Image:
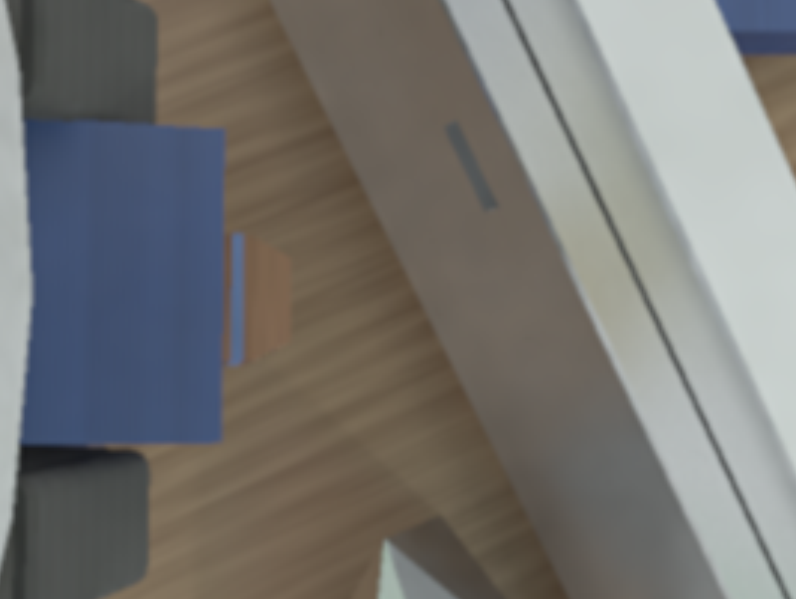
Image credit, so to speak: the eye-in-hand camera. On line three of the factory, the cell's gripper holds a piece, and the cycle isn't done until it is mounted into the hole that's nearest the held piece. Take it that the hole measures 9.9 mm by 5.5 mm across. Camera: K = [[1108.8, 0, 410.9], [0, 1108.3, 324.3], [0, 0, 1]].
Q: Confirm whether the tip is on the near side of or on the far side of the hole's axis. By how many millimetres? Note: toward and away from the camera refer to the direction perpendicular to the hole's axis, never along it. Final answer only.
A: Near side, 23.2 mm
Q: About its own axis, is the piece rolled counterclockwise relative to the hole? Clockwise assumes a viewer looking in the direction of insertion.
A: Yes
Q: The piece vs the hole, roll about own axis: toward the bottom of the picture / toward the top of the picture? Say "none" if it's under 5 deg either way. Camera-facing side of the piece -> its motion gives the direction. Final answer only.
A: Up
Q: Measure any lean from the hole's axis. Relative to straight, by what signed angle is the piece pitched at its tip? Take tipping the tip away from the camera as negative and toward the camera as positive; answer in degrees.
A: -3°
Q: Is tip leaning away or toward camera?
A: away
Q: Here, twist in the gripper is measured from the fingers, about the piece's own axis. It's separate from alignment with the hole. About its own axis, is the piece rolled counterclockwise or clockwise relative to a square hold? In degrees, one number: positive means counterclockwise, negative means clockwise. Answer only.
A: 8
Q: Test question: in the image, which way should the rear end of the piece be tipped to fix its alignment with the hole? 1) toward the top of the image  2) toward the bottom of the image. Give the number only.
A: 2
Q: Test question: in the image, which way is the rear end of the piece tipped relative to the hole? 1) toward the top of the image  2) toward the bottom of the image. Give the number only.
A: 1
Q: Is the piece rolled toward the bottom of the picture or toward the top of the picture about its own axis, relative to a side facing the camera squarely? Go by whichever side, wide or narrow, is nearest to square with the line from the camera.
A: Up
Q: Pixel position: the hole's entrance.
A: (470, 166)
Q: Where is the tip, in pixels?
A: (288, 302)
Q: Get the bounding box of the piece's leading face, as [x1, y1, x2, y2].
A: [285, 258, 291, 345]
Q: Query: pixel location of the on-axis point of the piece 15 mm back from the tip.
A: (91, 298)
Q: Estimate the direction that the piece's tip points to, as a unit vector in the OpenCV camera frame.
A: [0.97, 0.02, 0.24]
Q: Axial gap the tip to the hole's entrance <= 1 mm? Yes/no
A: No
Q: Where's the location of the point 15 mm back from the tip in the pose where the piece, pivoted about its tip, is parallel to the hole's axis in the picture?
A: (115, 391)
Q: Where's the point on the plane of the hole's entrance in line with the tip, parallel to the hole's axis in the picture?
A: (557, 163)
